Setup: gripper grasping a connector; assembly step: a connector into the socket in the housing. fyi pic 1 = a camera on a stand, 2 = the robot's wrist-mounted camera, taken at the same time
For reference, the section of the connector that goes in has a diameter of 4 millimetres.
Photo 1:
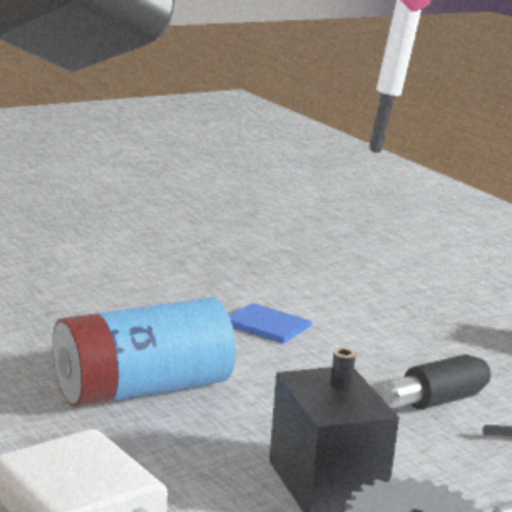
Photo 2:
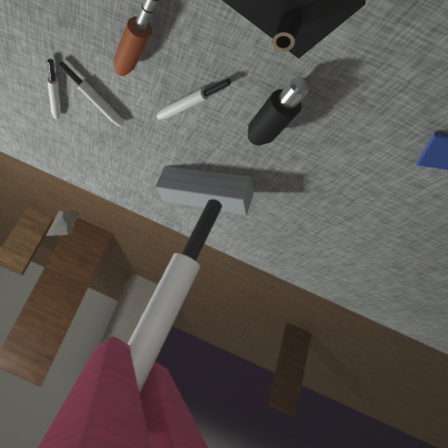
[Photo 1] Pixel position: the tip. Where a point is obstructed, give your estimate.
(374, 151)
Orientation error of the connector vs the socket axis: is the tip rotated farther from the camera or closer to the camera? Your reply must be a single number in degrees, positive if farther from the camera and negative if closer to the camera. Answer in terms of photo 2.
-3
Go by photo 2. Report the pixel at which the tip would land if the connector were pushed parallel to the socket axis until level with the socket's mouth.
(273, 39)
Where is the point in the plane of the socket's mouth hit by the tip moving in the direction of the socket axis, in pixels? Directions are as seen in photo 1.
(351, 356)
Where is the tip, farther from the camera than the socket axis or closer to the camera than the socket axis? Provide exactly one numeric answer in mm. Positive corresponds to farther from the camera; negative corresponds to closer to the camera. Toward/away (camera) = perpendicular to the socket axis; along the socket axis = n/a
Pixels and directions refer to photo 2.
-0.2
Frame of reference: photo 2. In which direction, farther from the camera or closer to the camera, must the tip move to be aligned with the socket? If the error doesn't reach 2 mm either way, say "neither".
neither
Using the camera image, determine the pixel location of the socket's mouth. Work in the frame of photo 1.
(344, 352)
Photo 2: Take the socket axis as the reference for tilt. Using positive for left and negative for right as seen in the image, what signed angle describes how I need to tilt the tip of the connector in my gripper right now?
6°
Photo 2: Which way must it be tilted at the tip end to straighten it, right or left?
left
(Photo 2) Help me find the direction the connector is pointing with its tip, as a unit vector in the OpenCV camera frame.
[0.47, -0.81, 0.36]
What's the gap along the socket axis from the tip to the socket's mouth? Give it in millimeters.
67.0 mm
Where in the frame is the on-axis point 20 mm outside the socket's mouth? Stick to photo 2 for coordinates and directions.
(269, 83)
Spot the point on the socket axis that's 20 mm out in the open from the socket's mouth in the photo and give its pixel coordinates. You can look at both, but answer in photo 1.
(350, 295)
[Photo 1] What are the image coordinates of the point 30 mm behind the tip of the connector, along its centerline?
(398, 49)
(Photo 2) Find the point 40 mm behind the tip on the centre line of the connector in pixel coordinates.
(145, 344)
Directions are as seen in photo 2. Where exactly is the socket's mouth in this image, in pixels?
(283, 42)
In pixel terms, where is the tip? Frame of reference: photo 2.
(216, 202)
